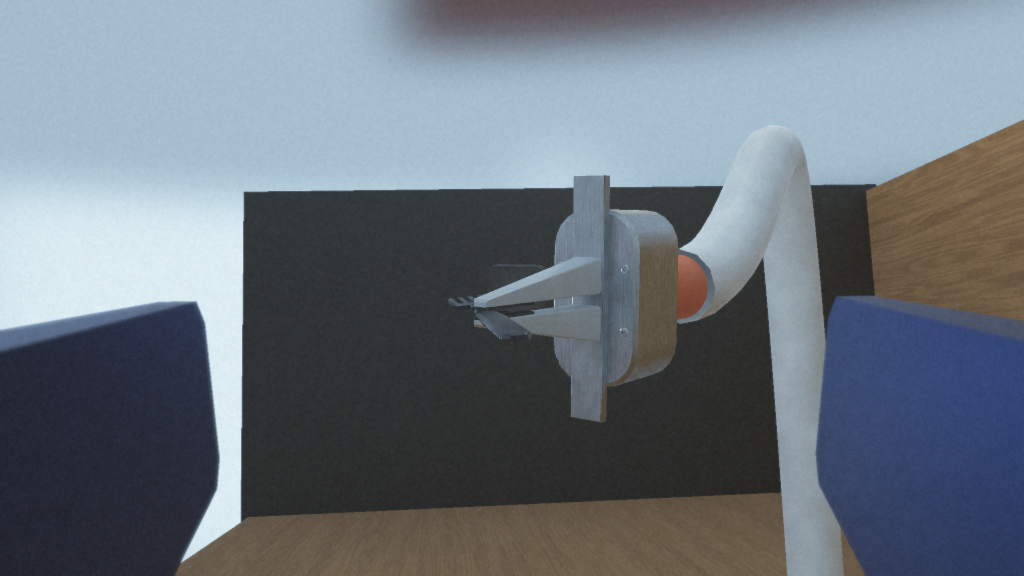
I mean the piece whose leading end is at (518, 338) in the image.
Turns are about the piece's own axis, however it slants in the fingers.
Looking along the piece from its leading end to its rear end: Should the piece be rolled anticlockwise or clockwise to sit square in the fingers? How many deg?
clockwise, 5°

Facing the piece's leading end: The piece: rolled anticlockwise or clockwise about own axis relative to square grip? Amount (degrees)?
anticlockwise, 5°
